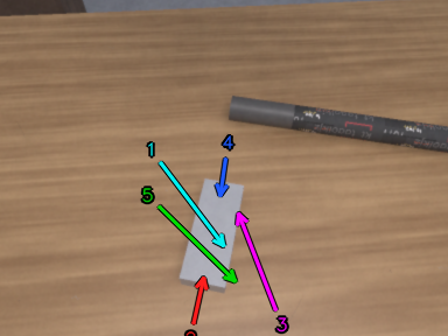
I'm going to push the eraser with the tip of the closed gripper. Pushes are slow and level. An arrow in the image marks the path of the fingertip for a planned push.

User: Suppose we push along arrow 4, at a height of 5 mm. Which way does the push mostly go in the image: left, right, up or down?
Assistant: down

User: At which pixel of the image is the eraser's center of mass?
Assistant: (214, 232)

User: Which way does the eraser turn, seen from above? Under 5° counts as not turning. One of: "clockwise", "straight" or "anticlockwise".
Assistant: straight
